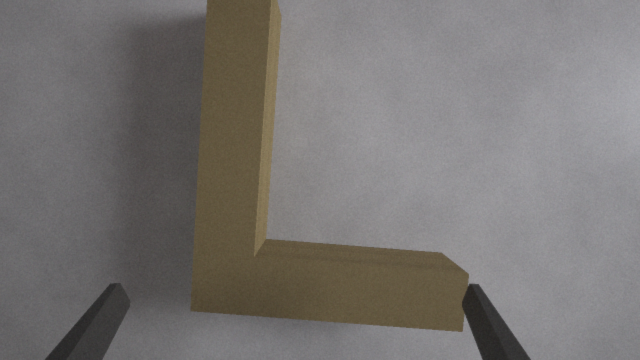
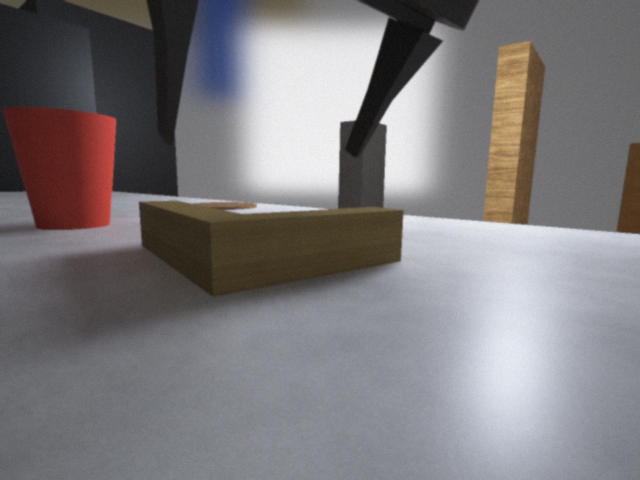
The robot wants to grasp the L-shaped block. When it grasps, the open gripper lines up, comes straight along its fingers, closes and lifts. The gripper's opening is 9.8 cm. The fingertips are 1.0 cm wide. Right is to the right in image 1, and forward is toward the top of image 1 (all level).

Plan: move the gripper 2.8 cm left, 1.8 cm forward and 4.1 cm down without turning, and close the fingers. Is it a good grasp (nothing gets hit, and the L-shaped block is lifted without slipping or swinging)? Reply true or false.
true

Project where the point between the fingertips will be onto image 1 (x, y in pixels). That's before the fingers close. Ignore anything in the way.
[234, 208]

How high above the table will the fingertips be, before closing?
1.6 cm
